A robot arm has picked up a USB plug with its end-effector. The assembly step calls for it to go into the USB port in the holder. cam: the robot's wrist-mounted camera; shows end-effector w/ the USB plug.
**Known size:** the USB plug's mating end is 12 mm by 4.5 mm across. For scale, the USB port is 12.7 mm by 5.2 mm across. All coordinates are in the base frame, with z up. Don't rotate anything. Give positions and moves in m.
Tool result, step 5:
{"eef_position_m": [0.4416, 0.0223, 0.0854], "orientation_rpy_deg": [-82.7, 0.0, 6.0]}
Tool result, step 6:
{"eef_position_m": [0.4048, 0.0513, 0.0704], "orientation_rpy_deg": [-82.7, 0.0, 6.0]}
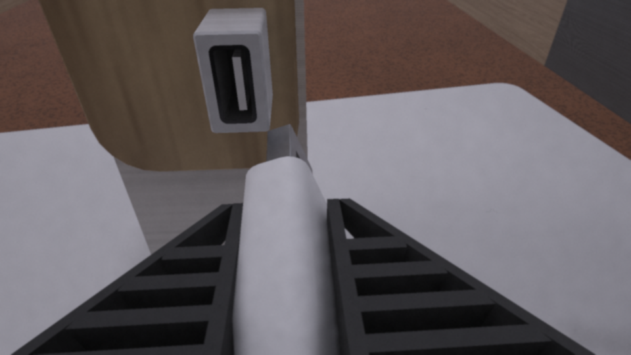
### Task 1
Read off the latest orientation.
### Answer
[-82.7, 0.0, 6.0]

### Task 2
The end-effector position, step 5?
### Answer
[0.4416, 0.0223, 0.0854]

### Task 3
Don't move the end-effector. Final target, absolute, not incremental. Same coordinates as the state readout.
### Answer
[0.4048, 0.0513, 0.0704]
